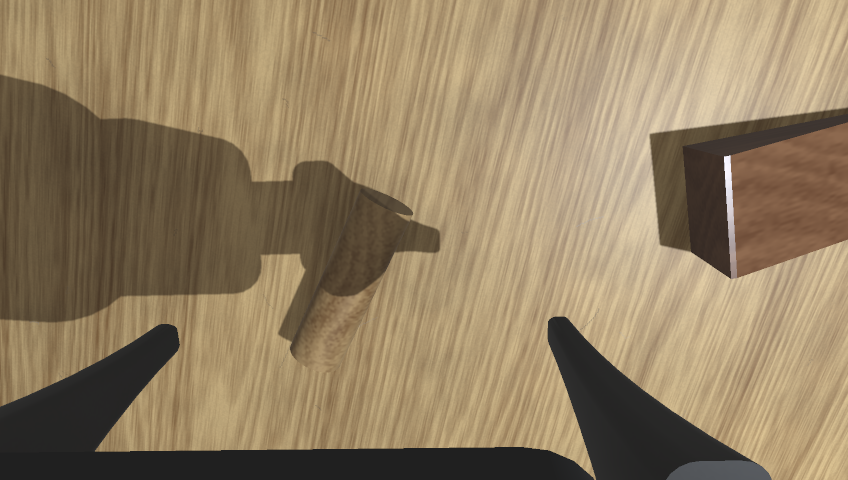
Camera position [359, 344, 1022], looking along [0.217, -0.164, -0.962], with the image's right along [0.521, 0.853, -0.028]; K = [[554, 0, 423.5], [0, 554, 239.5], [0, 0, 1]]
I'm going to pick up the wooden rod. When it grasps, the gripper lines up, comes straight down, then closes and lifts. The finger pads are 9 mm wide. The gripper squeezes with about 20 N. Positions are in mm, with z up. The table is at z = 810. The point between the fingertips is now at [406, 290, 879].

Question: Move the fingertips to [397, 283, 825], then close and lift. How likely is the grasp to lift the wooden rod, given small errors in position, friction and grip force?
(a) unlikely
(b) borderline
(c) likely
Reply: b
